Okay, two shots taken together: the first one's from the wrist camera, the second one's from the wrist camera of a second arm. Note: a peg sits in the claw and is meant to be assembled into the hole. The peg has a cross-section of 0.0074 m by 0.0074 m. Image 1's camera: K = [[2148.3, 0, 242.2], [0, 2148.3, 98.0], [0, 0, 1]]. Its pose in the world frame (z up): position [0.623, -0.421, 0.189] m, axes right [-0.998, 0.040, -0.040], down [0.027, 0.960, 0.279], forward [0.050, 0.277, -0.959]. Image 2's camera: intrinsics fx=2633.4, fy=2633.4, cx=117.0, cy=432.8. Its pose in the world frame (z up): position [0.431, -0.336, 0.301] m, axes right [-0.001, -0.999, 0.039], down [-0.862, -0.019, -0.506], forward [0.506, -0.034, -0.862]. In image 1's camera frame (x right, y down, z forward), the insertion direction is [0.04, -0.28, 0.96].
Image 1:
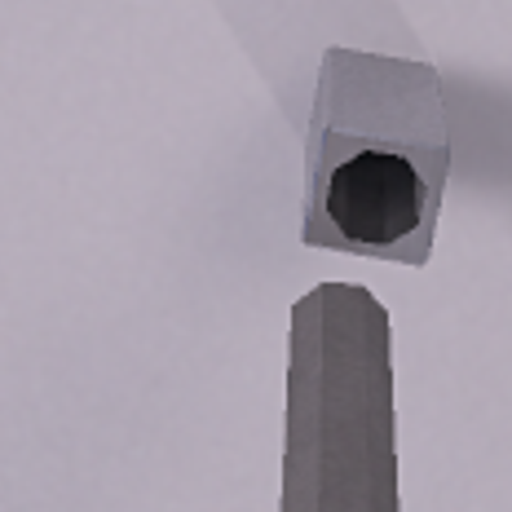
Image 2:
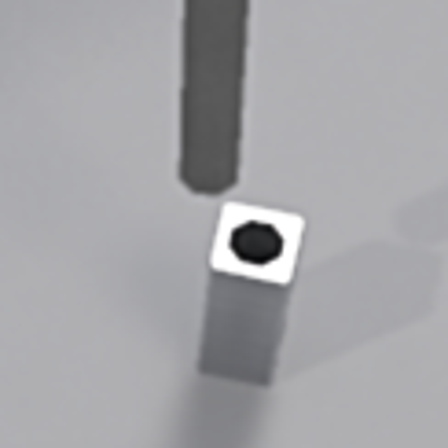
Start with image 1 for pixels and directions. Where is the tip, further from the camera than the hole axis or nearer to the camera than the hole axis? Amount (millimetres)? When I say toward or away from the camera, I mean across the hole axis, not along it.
further, 7 mm
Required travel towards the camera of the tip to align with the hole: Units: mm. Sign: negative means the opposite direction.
7
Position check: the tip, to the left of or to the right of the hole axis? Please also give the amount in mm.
left, 3 mm
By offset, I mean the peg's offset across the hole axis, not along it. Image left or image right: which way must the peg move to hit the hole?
Image right
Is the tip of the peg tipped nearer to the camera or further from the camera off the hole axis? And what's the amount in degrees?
nearer, 3 degrees
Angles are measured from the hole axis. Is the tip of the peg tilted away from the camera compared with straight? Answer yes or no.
no
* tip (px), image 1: [338, 327]
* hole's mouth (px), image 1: [376, 198]
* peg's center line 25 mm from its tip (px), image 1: [338, 488]
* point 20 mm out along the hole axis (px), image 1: [381, 288]
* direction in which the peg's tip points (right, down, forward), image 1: [0.04, -0.32, 0.95]
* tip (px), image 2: [209, 171]
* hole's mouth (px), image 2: [256, 242]
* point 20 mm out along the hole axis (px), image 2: [270, 148]
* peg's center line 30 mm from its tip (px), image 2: [215, 15]
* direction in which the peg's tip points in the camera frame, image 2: [0.00, 0.51, 0.86]
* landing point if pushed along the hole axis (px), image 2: [203, 220]
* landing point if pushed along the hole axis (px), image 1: [338, 277]
